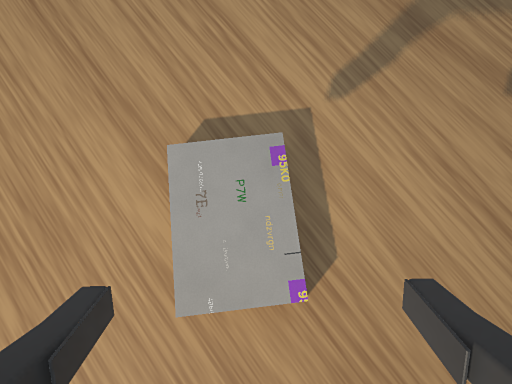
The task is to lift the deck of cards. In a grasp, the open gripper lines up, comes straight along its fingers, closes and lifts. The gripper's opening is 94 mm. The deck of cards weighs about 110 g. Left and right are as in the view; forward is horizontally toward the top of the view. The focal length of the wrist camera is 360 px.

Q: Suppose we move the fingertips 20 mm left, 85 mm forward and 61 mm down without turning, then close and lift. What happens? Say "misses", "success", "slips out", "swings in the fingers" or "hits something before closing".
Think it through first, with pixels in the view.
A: Open fingertips: (137, 138) and (306, 135)
Their height above the table: 37 mm
Way in: clear.
Between the pads: nothing. They close 17 mm short of it.
Answer: misses

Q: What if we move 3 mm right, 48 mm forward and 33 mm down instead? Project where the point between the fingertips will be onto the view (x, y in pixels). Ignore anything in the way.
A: (265, 186)

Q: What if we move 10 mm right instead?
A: (289, 297)

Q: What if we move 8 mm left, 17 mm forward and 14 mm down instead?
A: (237, 249)

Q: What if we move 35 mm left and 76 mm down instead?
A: (191, 297)

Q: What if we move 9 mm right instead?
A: (286, 297)

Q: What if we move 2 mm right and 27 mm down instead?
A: (263, 297)

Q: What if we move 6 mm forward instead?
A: (257, 276)
